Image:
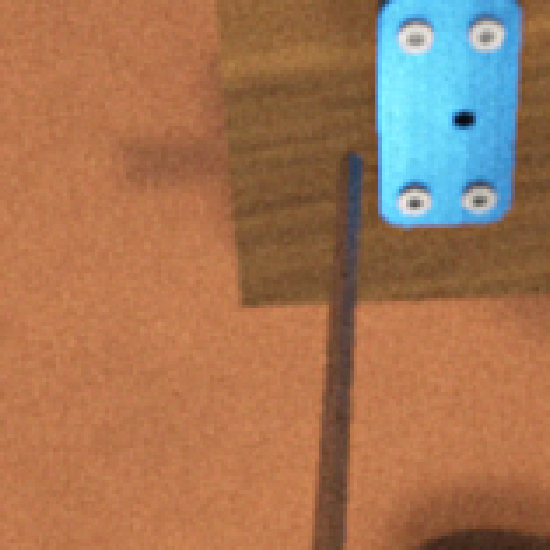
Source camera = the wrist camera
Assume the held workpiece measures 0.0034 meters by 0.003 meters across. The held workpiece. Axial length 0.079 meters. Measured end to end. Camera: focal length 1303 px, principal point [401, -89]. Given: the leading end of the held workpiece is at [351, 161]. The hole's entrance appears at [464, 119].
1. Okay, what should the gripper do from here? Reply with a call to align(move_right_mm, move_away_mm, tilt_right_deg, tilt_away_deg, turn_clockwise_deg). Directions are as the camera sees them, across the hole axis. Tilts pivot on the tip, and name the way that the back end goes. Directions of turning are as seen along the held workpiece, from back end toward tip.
align(15.5, -0.1, 3, 5, 0)
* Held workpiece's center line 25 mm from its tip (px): [343, 292]
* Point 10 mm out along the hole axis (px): [472, 169]
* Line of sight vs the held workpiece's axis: 36°
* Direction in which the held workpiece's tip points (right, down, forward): [0.00, -0.42, 0.91]
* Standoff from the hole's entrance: 6.1 mm
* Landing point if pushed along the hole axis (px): [350, 131]
